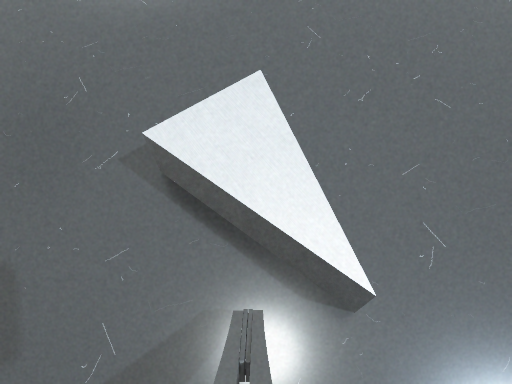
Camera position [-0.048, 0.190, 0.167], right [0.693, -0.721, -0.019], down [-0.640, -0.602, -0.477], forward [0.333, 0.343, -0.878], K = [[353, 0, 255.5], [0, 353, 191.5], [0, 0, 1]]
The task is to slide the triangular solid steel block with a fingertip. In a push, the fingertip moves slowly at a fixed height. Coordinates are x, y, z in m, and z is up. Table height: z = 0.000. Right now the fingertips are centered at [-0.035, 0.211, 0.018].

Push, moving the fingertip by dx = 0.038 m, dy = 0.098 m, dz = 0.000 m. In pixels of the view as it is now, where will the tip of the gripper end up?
[166, 130]

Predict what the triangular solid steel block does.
It slides, and turns clockwise by about 15° (seen from above).

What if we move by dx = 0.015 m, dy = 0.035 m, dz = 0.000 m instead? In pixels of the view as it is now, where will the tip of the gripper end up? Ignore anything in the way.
[214, 235]
